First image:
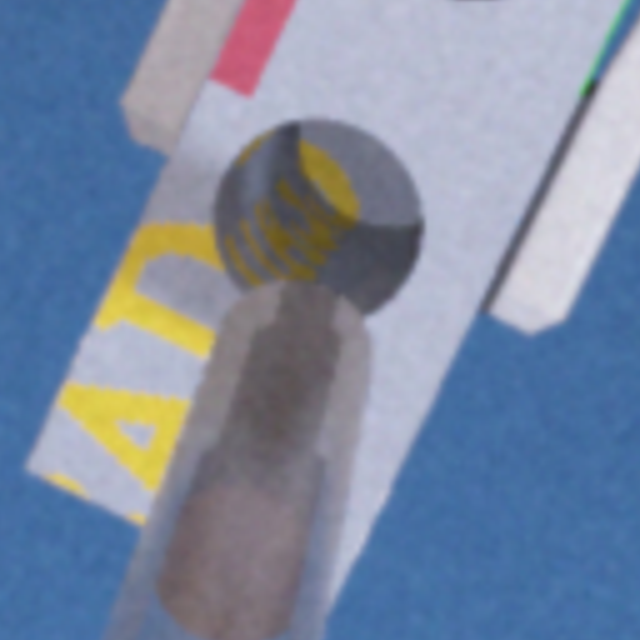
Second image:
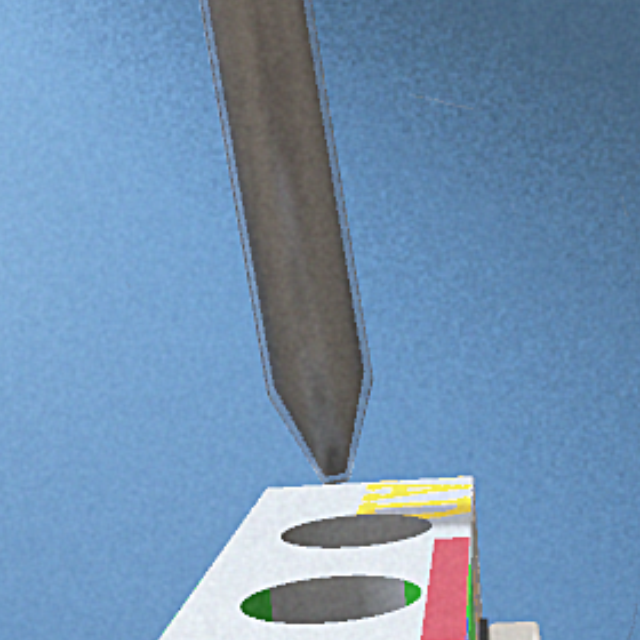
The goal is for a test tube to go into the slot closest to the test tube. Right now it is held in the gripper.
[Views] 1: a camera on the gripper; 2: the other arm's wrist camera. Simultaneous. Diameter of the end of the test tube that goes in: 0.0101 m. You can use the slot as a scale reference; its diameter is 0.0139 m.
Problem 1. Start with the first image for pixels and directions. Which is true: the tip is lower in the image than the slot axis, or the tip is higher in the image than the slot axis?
lower
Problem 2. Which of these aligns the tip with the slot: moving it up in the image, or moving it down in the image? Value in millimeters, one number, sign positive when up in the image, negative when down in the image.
5.6
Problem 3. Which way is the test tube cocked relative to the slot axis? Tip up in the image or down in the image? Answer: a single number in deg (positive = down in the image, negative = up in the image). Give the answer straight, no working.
-4
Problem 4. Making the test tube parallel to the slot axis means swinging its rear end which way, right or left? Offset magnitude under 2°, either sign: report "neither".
left
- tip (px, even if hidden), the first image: (304, 319)
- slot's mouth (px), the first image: (317, 223)
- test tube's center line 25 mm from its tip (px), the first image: (271, 437)
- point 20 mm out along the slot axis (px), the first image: (269, 283)
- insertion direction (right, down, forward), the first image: [0.10, -0.18, 0.98]
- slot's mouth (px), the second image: (356, 530)
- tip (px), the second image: (336, 481)
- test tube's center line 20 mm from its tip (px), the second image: (301, 271)
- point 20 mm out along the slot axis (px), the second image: (340, 312)
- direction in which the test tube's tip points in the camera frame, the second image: [0.15, 0.98, 0.13]
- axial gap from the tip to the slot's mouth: 3.6 mm
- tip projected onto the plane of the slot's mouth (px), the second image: (339, 519)
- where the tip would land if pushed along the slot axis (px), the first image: (312, 308)
